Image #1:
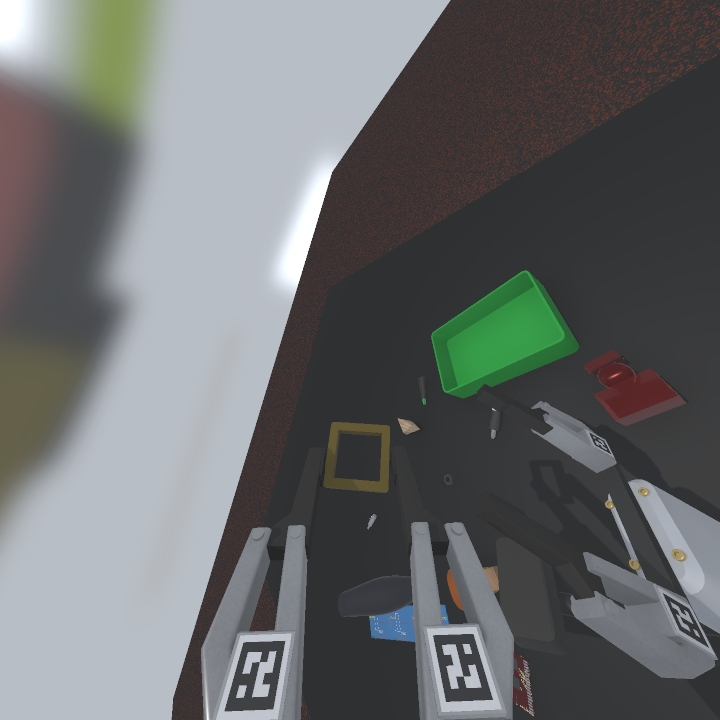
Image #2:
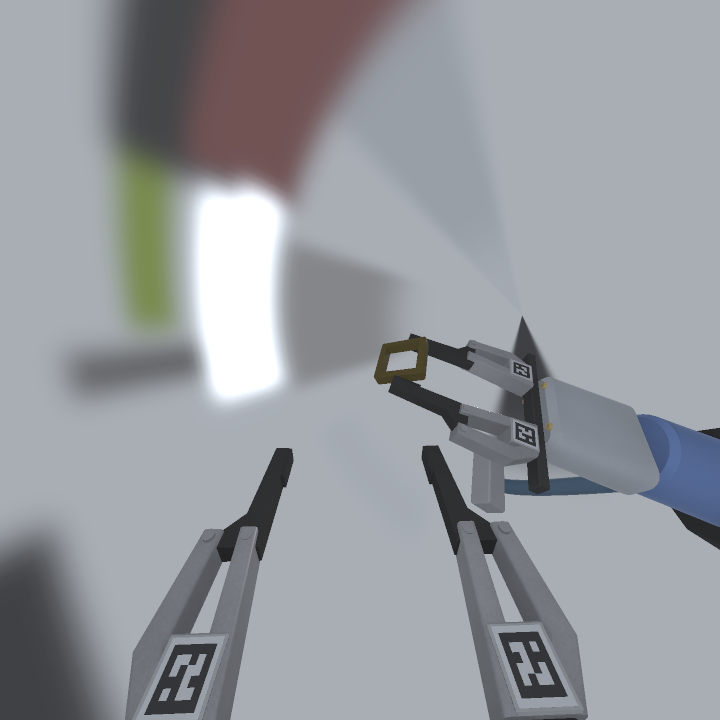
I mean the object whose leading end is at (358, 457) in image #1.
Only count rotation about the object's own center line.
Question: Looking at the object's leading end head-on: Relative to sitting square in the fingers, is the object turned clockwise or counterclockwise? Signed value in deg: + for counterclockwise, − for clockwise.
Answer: 6

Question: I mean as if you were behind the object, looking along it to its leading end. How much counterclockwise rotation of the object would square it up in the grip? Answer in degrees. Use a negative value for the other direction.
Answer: 6

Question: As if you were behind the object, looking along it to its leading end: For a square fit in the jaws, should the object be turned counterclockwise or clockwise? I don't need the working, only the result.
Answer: Counterclockwise
